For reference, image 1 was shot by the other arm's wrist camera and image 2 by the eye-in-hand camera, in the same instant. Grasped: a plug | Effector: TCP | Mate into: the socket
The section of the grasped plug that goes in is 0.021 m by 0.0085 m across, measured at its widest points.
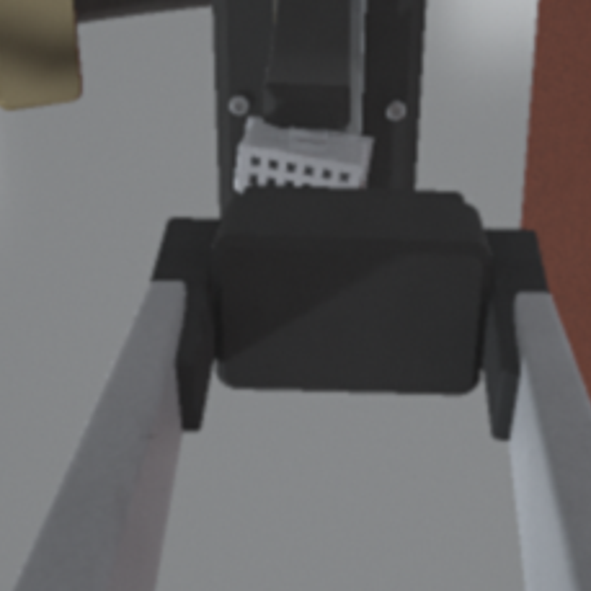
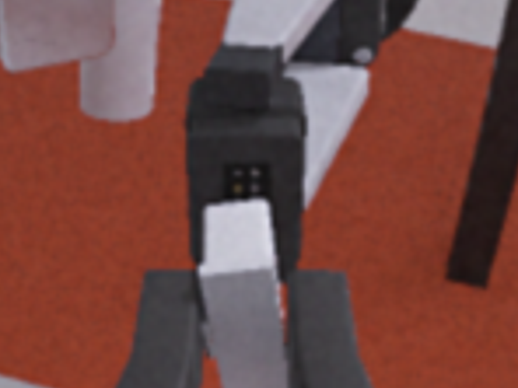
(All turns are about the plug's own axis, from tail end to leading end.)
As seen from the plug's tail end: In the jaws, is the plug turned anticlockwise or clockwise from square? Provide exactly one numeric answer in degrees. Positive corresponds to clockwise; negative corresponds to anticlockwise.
-7

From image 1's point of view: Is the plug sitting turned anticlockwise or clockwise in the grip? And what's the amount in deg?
Clockwise, 7 deg

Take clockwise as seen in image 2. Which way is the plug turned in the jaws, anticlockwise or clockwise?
Anticlockwise
